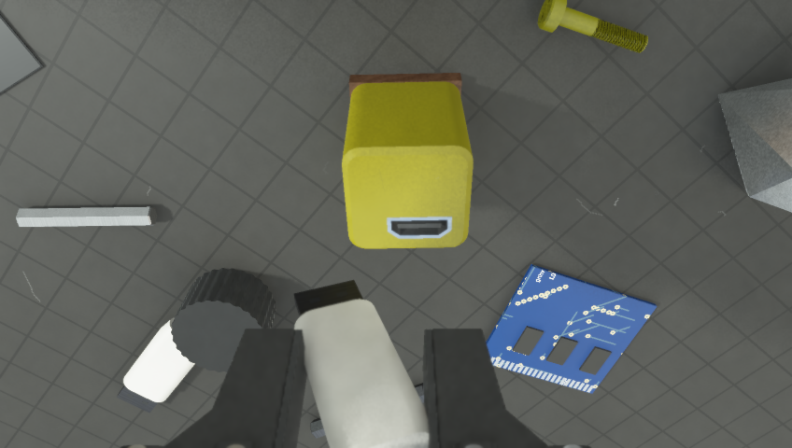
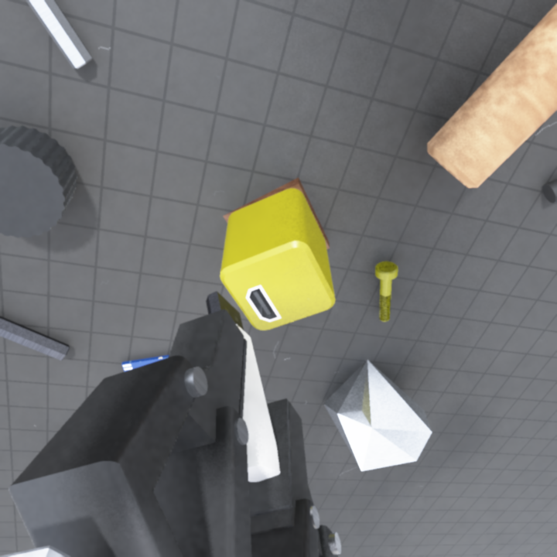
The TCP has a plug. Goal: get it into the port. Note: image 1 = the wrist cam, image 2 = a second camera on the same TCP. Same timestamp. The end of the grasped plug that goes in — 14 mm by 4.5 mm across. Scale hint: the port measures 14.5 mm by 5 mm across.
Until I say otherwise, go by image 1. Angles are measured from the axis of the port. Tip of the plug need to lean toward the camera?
Yes

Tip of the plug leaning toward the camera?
No

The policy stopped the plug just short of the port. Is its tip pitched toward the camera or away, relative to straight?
Its tip is pitched away from the camera.

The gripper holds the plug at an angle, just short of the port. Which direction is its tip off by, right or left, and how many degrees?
Left, 19.3 degrees

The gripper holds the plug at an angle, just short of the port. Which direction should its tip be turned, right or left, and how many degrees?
Right, 19.3 degrees

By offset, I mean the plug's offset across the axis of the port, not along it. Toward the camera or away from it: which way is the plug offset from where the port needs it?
Away

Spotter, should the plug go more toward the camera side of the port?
Yes

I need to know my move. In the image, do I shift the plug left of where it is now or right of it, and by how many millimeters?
Right of it, 22.2 mm

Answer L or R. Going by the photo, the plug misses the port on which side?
L
